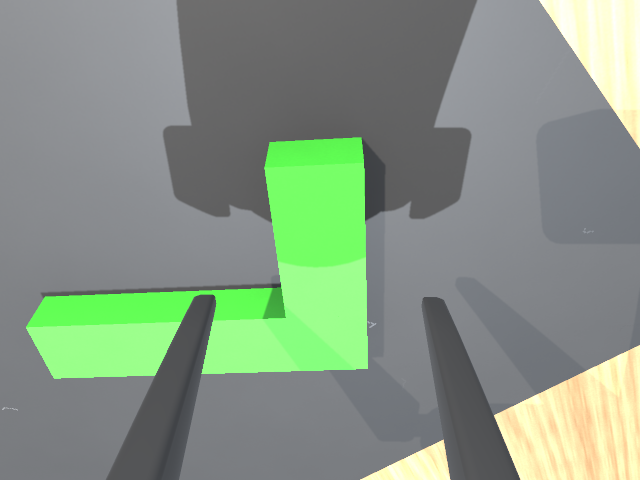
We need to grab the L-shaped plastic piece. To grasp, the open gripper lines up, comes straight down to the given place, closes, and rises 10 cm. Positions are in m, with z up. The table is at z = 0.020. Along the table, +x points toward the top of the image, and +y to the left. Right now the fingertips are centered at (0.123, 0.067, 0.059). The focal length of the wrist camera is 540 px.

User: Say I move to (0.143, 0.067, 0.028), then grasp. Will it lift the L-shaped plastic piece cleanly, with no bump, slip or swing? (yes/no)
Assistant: yes
